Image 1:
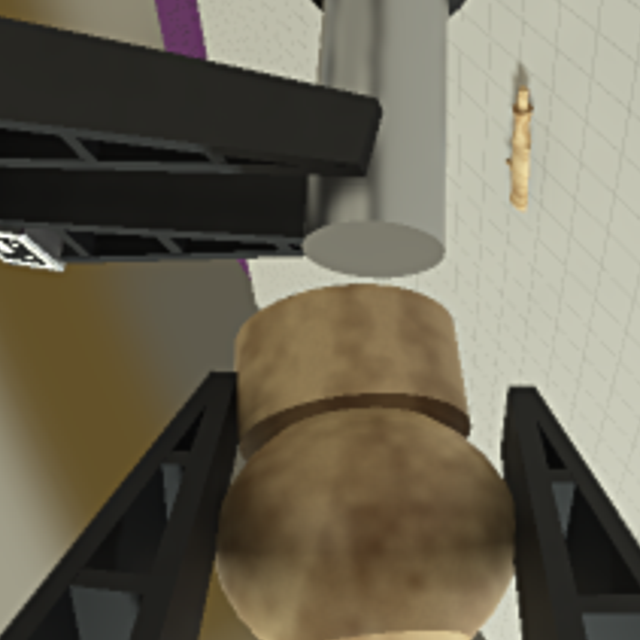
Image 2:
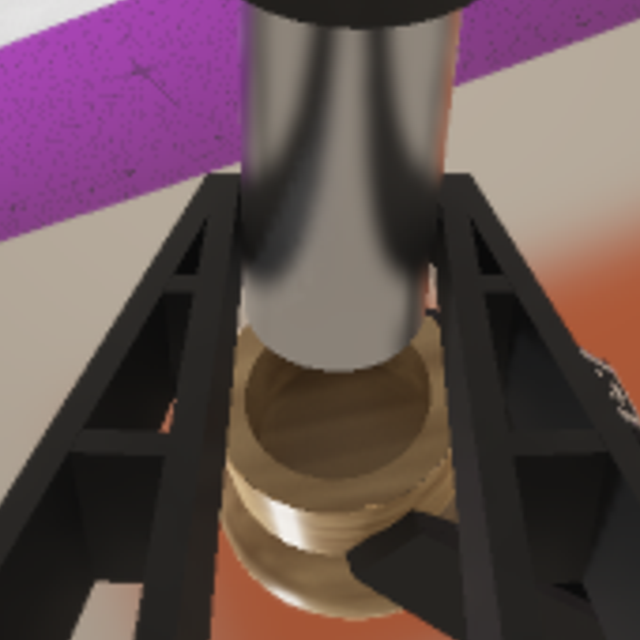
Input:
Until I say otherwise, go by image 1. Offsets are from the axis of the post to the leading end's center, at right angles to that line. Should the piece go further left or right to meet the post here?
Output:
right
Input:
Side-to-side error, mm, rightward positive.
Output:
-4 mm
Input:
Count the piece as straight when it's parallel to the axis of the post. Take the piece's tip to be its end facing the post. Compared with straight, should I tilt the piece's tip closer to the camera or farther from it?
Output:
Closer to the camera.
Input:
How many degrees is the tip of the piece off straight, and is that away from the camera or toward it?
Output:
10°, away from the camera
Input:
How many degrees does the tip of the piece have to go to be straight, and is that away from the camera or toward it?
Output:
10°, toward the camera
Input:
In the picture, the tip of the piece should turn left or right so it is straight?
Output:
right
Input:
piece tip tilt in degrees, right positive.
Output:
-8
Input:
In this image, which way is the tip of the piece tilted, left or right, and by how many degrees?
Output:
Left, 8 degrees
